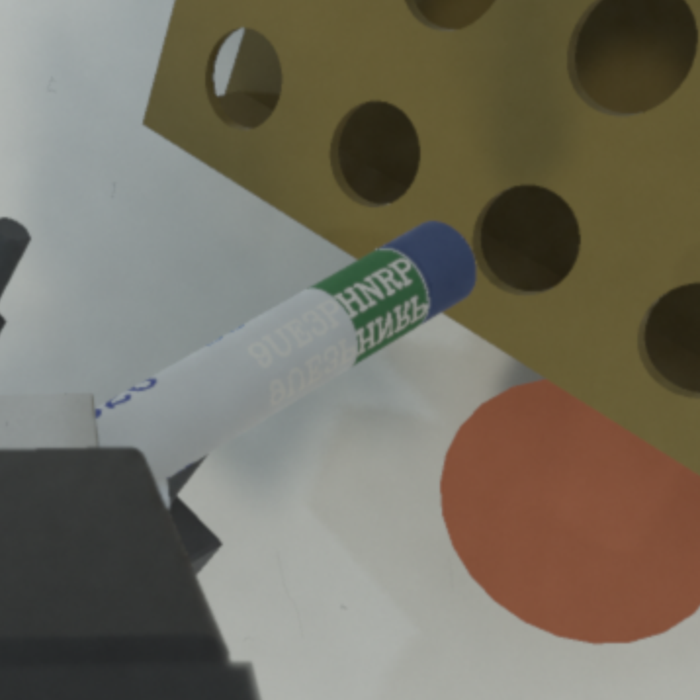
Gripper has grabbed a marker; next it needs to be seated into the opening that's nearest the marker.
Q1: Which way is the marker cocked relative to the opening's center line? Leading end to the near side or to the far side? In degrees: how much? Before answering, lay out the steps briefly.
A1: If it were straight, the marker would be seen about 31° from end-on
It's seen about 48° from end-on
Its rear end leans 48 - 31 = 17° to the far side, so its leading end points to the near side
=> 17 deg to the near side
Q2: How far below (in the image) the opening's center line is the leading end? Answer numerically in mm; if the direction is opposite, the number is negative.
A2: -2.3
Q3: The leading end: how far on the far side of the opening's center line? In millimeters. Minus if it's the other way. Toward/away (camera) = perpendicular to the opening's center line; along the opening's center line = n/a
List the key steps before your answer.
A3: Leading end at [445, 259], opening at [524, 241]
Gap along the axis ≈ 18.8 mm
Pushed straight in, it lands at [505, 233]
Its miss has a component of 14.8 px to the far side
Scale that way ≈ 6.18 px/mm
Offset = 14.8 / 6.18 = 2.4 mm
=> 2.4
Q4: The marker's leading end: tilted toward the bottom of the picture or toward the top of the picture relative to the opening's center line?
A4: Up
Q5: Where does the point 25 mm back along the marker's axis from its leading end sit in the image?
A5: [323, 331]
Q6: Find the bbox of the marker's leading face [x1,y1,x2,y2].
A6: [417, 224, 475, 293]
